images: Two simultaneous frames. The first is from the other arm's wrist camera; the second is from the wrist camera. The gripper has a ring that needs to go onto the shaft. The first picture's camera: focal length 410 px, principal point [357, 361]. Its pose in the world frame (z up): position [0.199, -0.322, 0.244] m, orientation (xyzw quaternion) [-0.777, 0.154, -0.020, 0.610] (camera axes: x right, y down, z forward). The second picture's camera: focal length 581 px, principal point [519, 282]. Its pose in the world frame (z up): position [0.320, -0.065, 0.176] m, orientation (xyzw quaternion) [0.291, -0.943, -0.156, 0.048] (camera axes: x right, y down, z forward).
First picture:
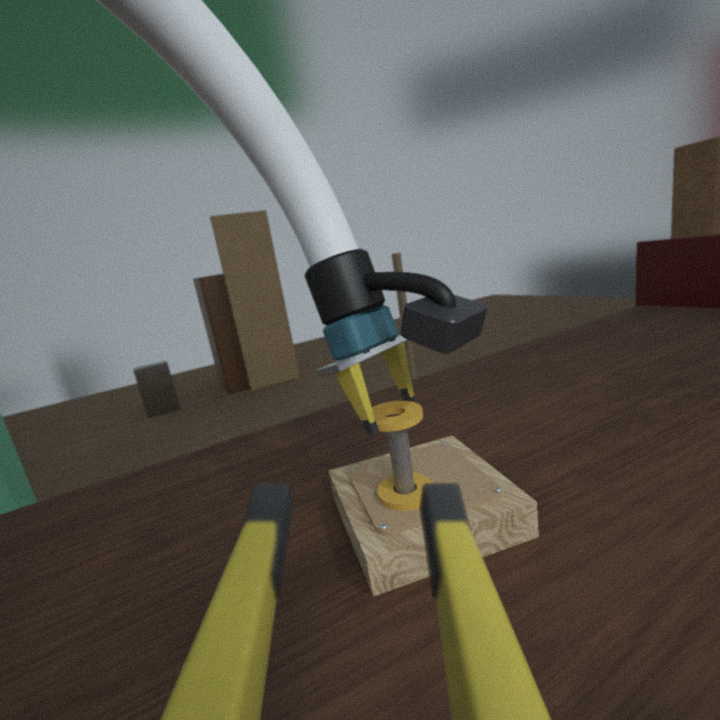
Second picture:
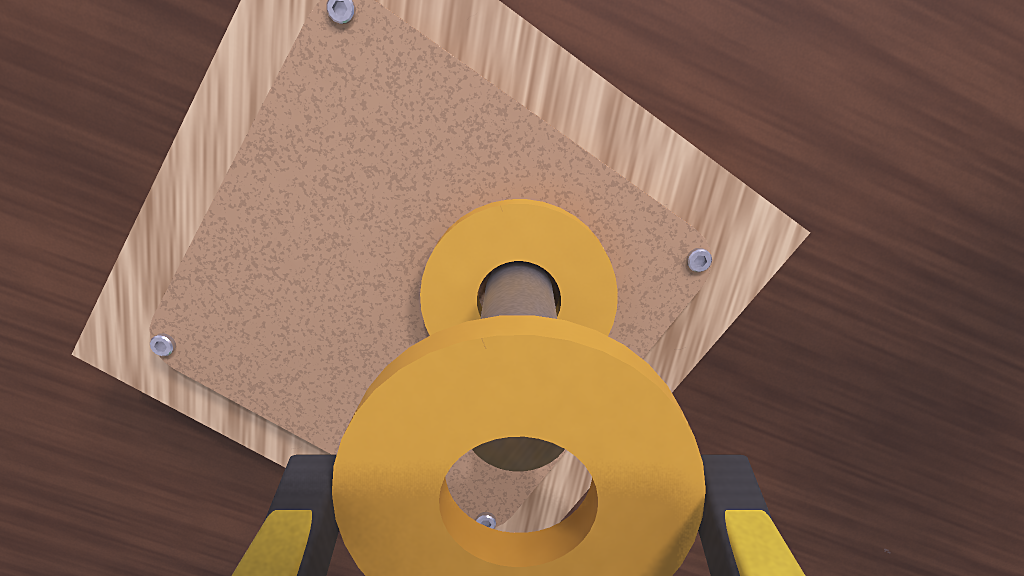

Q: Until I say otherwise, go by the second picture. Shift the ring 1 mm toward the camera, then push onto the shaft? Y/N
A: Yes. It's already straight, so go ahead.
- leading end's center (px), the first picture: [393, 418]
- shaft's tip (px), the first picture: [396, 430]
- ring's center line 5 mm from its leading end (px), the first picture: [392, 413]
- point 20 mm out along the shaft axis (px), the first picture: [393, 407]
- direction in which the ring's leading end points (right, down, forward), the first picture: [0.16, 0.96, 0.25]
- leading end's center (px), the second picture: [518, 473]
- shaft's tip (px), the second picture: [518, 425]
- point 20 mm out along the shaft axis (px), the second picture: [518, 516]
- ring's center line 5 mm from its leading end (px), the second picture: [518, 498]
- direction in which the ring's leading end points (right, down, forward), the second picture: [0.00, -0.33, 0.94]
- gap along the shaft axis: 10 mm
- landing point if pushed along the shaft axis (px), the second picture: [518, 433]
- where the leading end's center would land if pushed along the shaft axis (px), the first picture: [395, 429]

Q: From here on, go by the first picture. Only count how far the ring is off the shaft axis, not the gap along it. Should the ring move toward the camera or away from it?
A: toward

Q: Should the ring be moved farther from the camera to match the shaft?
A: No
